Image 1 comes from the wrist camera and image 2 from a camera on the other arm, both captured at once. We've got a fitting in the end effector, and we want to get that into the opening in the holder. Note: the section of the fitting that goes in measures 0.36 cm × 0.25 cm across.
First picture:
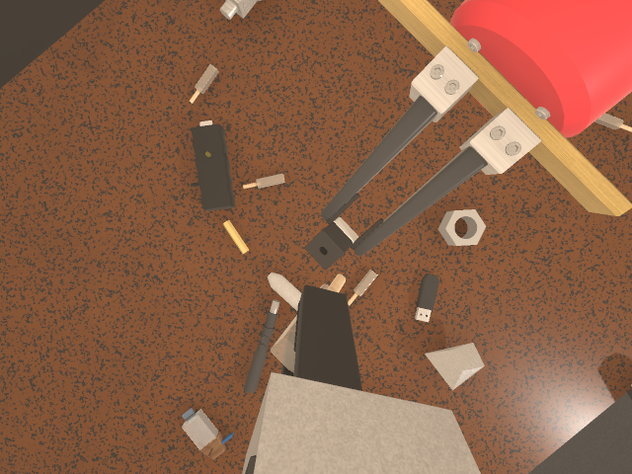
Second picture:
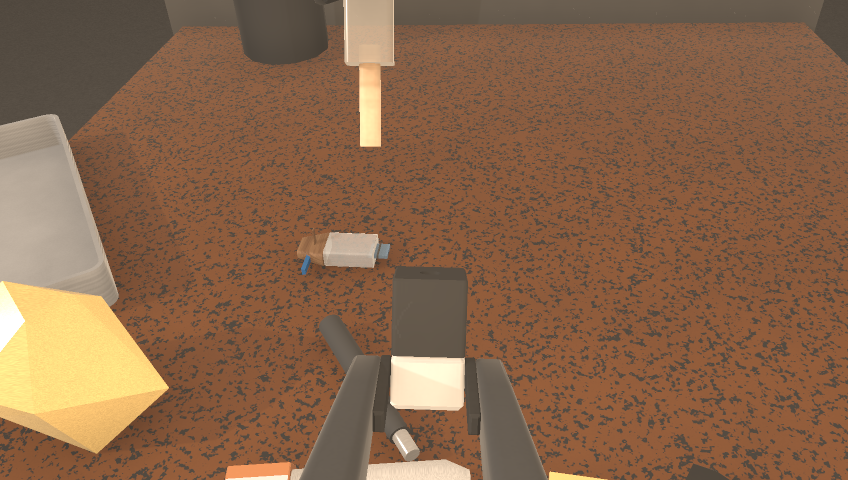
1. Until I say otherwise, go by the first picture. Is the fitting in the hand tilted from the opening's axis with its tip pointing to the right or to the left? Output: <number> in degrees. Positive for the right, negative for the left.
-1
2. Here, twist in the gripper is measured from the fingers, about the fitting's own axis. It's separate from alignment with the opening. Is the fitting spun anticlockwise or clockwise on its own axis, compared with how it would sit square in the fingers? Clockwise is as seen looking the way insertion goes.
clockwise
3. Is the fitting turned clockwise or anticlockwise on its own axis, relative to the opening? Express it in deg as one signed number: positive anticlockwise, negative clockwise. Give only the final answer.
2
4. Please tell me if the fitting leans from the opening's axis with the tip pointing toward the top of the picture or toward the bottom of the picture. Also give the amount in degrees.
1° up
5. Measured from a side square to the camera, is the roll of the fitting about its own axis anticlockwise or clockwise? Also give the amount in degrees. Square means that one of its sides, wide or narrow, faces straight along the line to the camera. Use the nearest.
Hard to tell from this view: somewhere between 20° clockwise and 10° anticlockwise. A closer look or another angle would help.
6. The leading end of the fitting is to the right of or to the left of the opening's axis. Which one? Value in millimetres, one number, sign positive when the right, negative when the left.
15.6
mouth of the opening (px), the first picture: (323, 250)
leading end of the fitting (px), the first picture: (341, 278)
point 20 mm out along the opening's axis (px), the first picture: (304, 269)
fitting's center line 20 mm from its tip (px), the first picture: (320, 309)
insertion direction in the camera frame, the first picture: [0.38, -0.30, 0.88]
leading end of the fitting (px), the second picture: (370, 146)
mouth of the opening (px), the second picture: (430, 272)
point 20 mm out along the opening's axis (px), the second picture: (433, 168)
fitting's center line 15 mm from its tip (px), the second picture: (369, 55)
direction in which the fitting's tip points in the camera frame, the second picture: [0.00, 0.99, 0.15]
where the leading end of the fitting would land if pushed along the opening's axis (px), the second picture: (368, 284)
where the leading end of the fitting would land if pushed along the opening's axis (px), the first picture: (359, 253)
